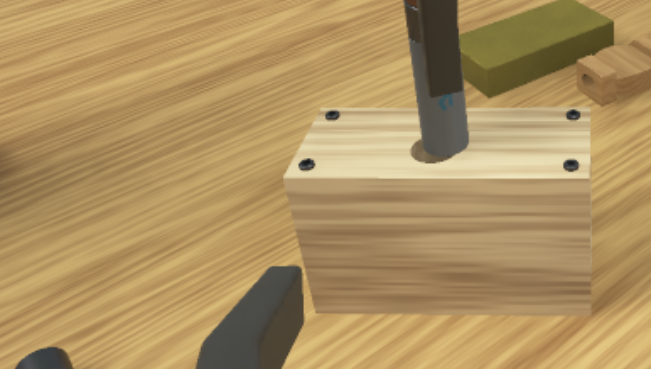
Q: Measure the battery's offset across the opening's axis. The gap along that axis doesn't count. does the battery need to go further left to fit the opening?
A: yes
